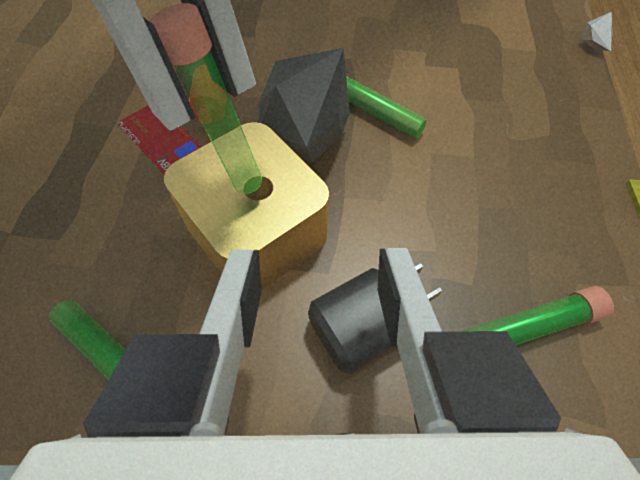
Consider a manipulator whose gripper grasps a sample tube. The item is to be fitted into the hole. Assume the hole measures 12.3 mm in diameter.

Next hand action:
Tilt the sample tube's rear end 8° right and 7° towards the camera, pivoting on its leading end. Move the sample tube 3 mm right and 2 mm away from the camera. Then guide it straight in.

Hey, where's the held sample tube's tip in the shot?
[248, 183]

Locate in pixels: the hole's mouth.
[258, 188]

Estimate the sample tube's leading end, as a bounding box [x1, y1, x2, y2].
[236, 173, 261, 193]

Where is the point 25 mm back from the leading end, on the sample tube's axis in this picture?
[226, 135]

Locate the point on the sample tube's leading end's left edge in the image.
[236, 187]

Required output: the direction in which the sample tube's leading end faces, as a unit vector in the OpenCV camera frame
[0.17, 0.56, 0.81]

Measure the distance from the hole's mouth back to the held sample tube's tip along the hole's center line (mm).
7

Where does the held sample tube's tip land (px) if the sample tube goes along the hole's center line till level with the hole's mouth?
[251, 194]
